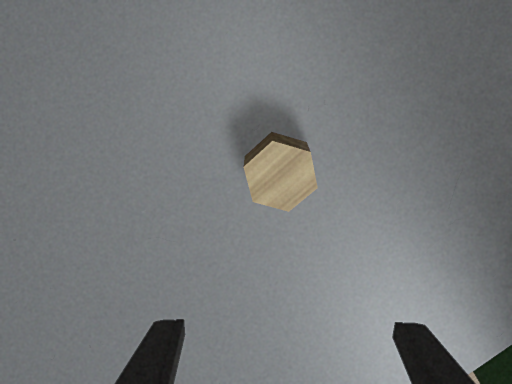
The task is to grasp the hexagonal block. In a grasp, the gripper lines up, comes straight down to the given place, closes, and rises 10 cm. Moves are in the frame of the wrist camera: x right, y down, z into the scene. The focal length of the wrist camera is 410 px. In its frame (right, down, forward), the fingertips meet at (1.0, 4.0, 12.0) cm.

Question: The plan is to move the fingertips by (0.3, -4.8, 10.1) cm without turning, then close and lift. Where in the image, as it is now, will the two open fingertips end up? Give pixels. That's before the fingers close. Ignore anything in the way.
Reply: (222, 176) and (335, 177)

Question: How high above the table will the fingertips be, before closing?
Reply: 0.9 cm

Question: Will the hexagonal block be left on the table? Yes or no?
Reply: No

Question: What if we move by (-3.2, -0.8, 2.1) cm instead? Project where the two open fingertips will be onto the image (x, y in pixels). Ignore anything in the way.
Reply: (103, 283) and (279, 285)

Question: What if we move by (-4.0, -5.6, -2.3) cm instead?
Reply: (0, 121) and (257, 124)
